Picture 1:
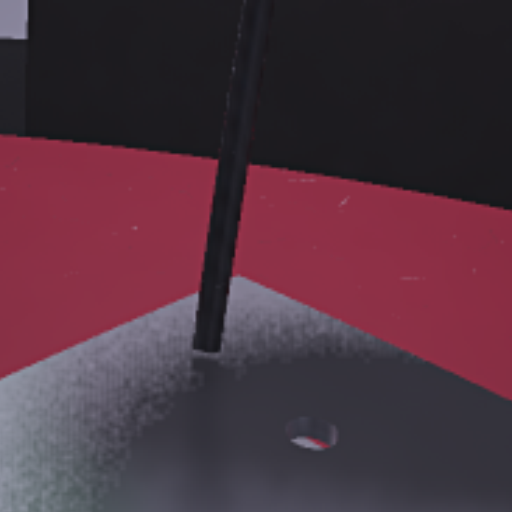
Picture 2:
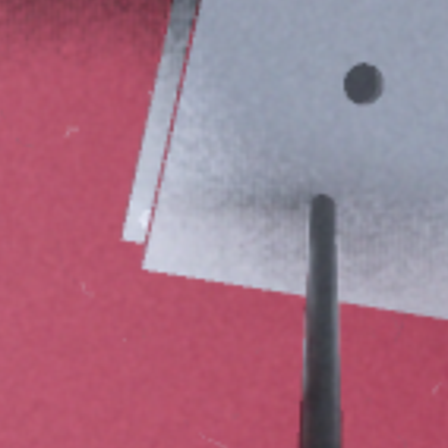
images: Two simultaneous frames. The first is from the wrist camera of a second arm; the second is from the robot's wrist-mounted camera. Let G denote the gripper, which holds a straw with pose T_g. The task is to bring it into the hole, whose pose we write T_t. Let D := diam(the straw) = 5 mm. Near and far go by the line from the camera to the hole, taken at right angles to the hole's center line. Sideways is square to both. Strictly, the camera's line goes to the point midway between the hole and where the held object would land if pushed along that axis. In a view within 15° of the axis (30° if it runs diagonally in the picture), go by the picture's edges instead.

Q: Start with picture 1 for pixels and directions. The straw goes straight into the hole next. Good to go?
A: Not yet. Swing the straw's rear end 17 degrees towards the camera, pivoting on its tip. Shift the straw 1.9 cm right and 1.7 cm towards the camera. Then push it straight in.
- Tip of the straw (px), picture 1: (206,348)
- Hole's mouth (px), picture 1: (312,432)
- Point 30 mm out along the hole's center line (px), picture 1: (344,254)
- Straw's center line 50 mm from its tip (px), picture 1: (250,54)
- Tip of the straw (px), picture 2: (322,206)
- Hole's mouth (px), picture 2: (363,84)
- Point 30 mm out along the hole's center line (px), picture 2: (416,96)
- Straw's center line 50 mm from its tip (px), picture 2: (322,285)
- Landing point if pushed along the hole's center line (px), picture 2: (319,204)
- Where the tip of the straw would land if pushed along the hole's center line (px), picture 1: (204,361)
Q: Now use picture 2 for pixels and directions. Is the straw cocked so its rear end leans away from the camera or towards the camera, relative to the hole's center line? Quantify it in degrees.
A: Towards, 13 degrees
